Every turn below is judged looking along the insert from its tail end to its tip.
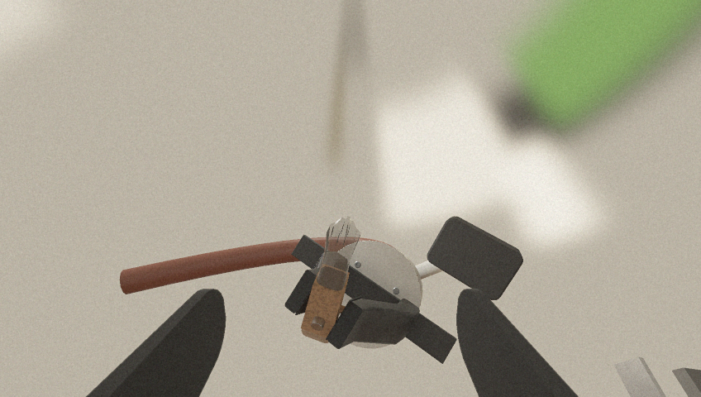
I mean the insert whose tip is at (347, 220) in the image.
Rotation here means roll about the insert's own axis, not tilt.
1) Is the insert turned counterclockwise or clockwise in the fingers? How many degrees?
Clockwise, 18.7 degrees

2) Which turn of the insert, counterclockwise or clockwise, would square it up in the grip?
Counterclockwise
